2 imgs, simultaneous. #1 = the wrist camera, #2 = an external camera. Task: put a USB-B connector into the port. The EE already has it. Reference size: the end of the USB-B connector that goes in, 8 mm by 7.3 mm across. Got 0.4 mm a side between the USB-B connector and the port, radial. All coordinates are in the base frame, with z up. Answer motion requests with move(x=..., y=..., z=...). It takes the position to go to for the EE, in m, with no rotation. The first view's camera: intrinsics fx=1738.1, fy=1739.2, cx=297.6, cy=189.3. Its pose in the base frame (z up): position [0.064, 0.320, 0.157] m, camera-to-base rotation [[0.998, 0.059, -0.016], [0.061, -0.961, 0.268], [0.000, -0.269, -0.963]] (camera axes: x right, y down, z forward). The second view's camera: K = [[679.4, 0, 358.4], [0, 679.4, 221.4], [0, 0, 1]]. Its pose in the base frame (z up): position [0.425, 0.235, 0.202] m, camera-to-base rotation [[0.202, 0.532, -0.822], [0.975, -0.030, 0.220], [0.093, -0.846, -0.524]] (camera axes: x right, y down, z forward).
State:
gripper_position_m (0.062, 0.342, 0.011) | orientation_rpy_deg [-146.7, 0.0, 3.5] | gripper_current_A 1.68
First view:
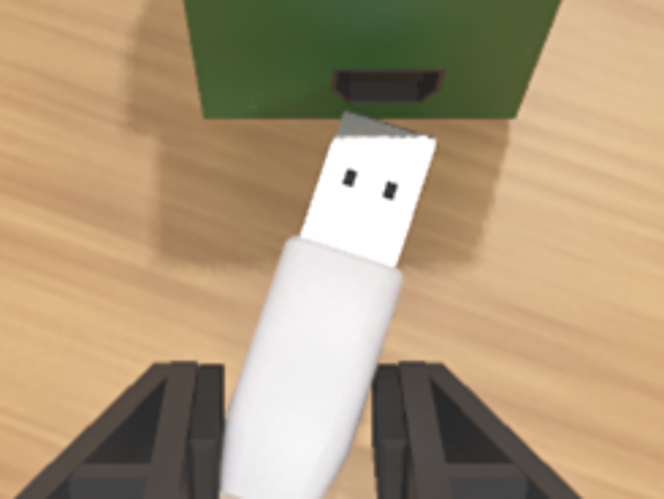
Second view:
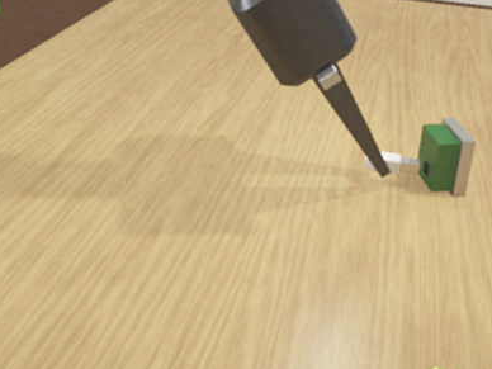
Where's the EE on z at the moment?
0.011
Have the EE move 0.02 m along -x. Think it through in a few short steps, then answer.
Now at (0.062, 0.342, 0.011)
Move by (-0.020, 0.000, 0.000)
x: 0.062 - 0.020 = 0.042
y: 0.342 + 0.000 = 0.342
z: 0.011 + 0.000 = 0.011
So: move(x=0.042, y=0.342, z=0.011)
